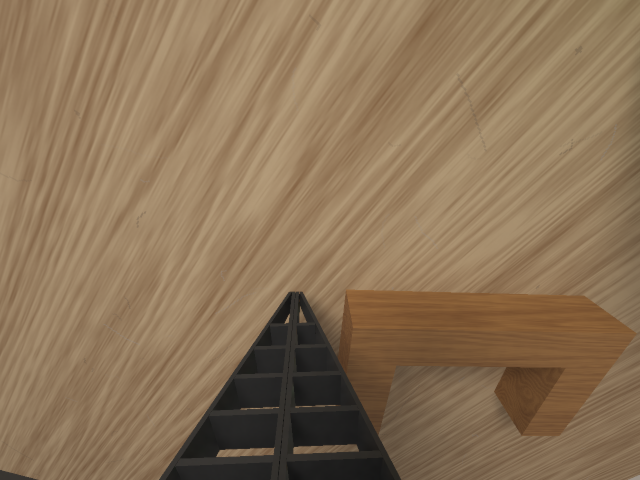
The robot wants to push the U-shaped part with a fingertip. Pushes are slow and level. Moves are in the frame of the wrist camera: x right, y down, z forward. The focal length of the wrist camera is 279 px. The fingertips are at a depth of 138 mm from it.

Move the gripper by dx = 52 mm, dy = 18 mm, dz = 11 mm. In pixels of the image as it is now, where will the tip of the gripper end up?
(395, 329)

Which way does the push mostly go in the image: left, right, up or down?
right

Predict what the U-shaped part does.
It slides along with almost no turn.
